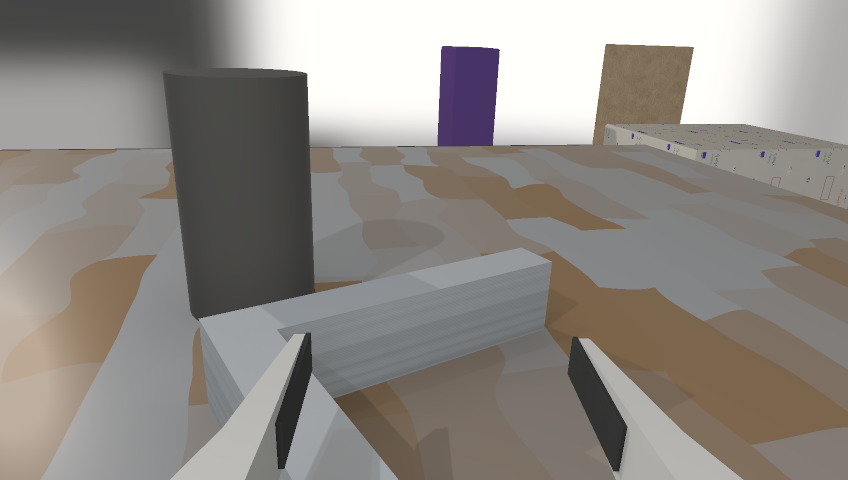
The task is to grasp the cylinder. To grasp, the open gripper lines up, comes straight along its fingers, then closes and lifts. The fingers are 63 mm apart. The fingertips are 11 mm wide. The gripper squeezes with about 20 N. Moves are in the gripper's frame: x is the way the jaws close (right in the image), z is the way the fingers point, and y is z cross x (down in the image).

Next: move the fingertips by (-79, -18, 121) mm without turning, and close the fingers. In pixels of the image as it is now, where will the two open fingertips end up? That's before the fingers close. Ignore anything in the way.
(168, 163) and (317, 167)

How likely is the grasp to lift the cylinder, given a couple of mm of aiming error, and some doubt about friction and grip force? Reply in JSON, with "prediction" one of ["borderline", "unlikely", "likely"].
{"prediction": "unlikely"}
